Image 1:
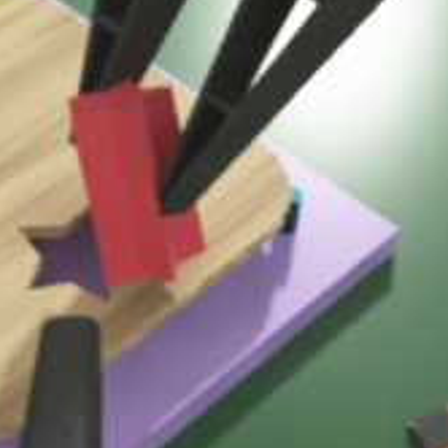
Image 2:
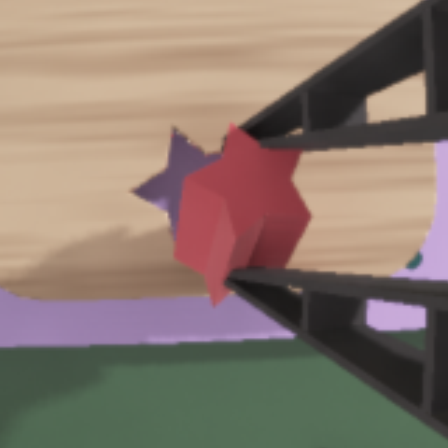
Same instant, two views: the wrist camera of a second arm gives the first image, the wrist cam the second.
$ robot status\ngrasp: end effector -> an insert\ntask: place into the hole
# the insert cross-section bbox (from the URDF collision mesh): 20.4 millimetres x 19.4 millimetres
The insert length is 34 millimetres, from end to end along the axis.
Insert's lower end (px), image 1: (151,262)
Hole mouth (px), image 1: (78,252)
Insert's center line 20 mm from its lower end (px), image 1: (129,166)
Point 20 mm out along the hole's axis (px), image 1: (80,179)
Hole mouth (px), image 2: (195,189)
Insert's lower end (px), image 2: (228,258)
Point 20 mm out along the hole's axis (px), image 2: (196,186)
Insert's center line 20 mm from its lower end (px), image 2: (242,215)
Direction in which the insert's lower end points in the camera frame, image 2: [-0.10, 0.43, 0.90]
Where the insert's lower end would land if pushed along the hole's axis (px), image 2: (227,257)
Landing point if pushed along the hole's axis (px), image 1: (150,277)
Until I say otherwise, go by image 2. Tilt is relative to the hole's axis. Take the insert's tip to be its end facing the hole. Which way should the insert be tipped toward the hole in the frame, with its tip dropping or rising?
rising
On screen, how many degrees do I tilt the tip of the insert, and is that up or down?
25°, up
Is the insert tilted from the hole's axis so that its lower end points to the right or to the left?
Left
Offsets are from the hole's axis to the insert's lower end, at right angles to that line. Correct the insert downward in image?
No
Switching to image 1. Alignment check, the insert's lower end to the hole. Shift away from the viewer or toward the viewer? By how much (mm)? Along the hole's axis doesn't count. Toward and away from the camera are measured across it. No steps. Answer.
5.4 mm away
